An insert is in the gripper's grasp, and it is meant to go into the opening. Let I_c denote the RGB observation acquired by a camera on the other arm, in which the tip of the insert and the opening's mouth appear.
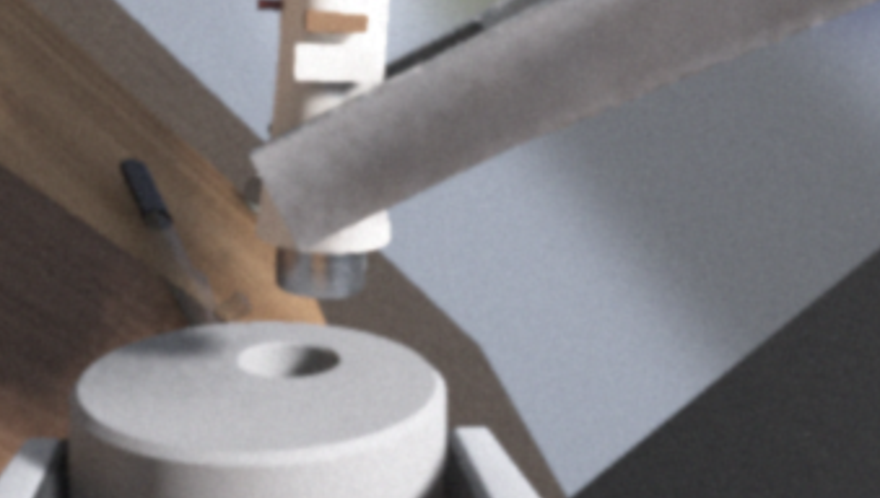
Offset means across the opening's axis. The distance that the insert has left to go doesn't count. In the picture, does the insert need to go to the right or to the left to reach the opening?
It needs to go to the left.
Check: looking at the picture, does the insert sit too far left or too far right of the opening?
Too far right
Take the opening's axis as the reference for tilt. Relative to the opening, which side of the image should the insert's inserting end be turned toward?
Right
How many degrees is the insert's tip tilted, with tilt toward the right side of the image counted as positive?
-2°
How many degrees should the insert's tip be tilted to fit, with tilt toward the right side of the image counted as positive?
2°
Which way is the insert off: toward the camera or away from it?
Toward the camera, 5 mm.
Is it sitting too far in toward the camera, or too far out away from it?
Too far in toward the camera
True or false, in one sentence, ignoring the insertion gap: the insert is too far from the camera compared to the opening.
False, it is not too far from the camera.
